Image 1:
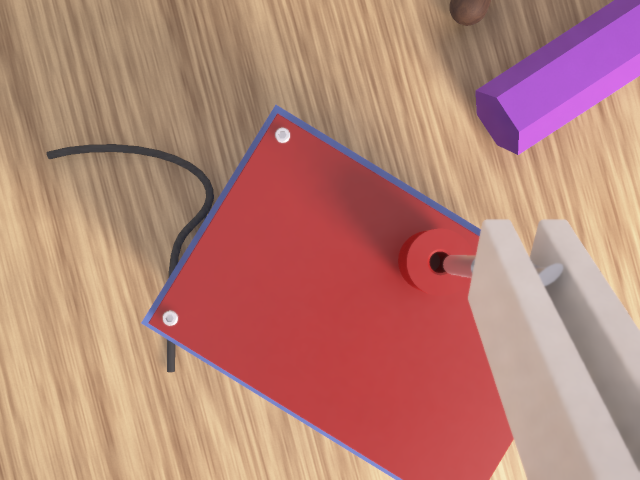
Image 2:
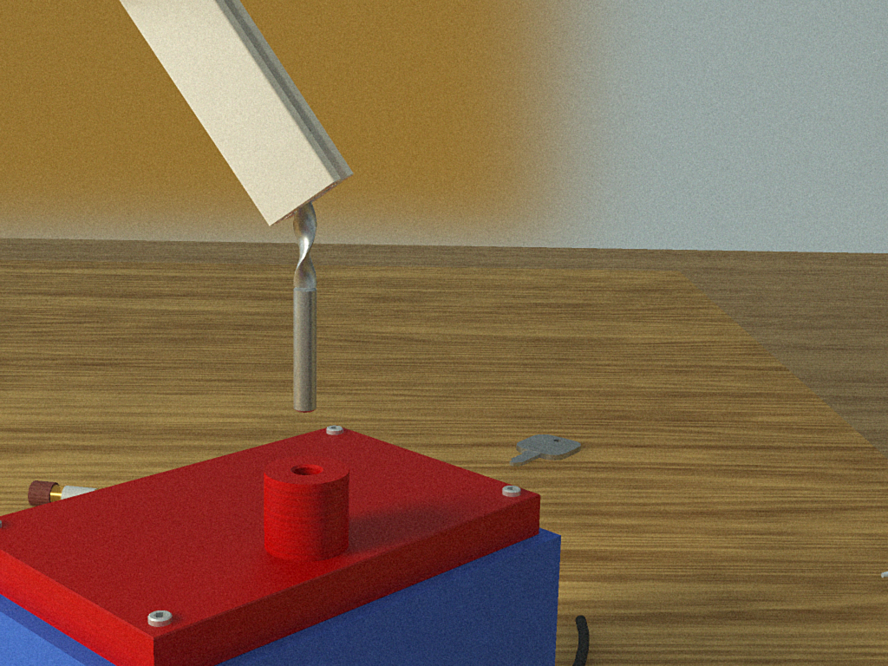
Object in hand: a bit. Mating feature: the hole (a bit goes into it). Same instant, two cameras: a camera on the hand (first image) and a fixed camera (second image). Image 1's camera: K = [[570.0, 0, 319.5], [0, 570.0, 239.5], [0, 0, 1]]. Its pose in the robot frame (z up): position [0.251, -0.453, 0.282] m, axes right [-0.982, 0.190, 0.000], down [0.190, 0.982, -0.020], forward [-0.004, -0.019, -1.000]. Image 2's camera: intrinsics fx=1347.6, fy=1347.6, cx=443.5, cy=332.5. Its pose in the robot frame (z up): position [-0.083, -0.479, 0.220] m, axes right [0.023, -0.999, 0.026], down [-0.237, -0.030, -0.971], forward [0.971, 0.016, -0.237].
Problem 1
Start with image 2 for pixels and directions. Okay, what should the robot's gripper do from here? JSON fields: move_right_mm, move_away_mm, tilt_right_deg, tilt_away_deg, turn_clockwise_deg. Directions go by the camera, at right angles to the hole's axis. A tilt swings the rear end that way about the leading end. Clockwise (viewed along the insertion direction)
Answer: {"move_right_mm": 0.4, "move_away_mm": 0.0, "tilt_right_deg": 0, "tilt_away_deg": 0, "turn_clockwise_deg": 0}
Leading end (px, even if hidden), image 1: (452, 264)
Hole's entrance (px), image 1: (440, 262)
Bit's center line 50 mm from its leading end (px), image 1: (516, 271)
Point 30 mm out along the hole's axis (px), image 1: (466, 264)
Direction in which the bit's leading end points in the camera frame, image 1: [0.00, 0.02, 1.00]
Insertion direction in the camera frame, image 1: [0.00, 0.02, 1.00]
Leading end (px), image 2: (305, 409)
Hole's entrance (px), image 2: (306, 469)
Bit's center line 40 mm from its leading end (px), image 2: (305, 239)
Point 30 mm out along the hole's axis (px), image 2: (306, 345)
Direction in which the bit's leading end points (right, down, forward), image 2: [-0.02, 0.97, 0.24]
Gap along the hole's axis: 14.7 mm
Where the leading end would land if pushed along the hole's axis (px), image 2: (305, 469)
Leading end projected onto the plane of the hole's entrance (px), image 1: (441, 263)
